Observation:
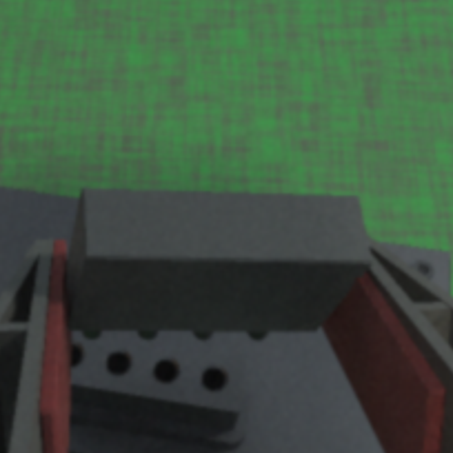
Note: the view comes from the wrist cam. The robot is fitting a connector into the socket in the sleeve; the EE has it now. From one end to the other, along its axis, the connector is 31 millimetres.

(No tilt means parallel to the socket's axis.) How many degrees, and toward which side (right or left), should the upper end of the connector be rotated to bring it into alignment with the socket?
9° to the left
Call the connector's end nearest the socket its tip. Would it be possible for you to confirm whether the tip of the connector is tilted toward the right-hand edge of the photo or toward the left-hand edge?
It is tilted toward the left-hand edge.
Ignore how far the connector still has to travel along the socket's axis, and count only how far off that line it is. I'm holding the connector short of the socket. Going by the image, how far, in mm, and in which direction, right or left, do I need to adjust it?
5.0 mm, left
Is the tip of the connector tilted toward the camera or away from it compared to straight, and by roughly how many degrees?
Toward the camera, 2°
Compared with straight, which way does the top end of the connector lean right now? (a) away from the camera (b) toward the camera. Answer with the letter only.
a
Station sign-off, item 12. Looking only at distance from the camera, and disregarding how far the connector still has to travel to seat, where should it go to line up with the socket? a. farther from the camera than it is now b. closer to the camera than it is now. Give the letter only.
a
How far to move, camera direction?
2.3 mm away from the camera.
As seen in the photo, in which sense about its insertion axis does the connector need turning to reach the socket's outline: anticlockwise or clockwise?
clockwise
